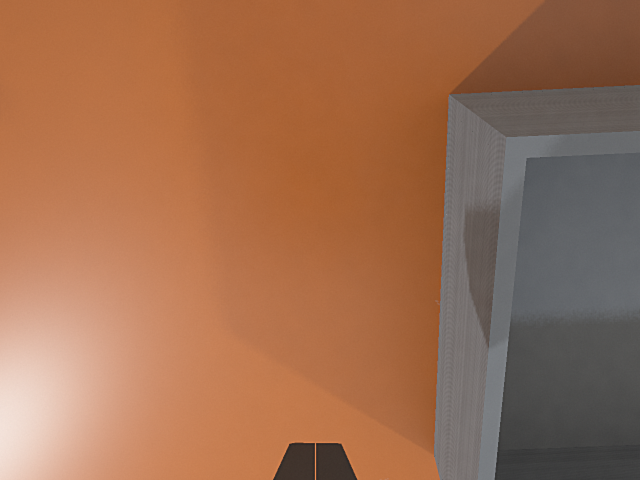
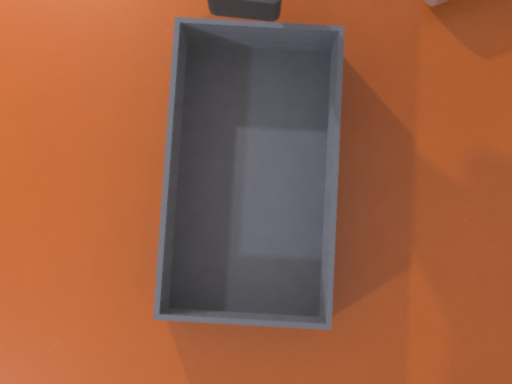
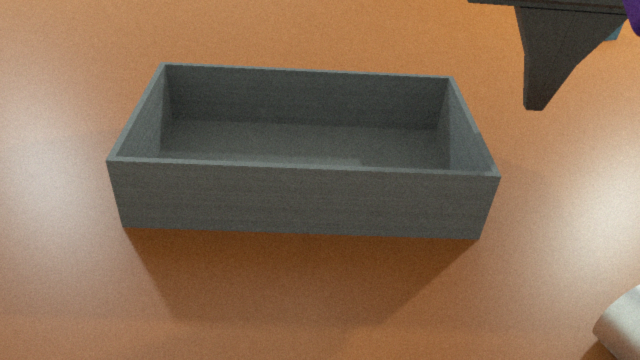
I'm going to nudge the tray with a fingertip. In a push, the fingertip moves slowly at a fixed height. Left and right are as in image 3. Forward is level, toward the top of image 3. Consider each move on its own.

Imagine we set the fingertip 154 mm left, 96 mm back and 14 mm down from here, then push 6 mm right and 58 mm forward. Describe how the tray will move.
It slides along with almost no turn.

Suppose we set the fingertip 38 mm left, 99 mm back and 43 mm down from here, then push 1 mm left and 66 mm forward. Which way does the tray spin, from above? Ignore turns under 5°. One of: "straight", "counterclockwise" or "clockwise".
counterclockwise

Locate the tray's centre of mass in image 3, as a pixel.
(305, 153)

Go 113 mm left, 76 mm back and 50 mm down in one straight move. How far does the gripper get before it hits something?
About 40 mm

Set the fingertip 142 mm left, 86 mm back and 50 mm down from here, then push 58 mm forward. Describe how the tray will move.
It slides along with almost no turn.

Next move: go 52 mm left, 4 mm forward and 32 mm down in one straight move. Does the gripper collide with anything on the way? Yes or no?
Yes

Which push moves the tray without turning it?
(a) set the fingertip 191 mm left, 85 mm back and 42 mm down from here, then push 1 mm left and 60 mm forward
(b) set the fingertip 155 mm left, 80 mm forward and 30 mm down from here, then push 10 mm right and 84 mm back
(b)

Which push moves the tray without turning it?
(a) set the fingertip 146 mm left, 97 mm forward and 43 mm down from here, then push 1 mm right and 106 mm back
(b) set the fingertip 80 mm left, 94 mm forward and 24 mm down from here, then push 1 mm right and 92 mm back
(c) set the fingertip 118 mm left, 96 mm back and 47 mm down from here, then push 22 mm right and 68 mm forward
(a)

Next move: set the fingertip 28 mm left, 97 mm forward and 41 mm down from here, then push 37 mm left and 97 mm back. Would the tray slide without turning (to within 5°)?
No

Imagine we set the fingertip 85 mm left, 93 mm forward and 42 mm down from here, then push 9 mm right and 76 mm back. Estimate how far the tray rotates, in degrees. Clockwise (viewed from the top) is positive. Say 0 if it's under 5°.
17

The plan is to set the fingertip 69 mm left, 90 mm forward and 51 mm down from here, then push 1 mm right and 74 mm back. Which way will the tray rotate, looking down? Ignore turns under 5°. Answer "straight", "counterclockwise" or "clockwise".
clockwise
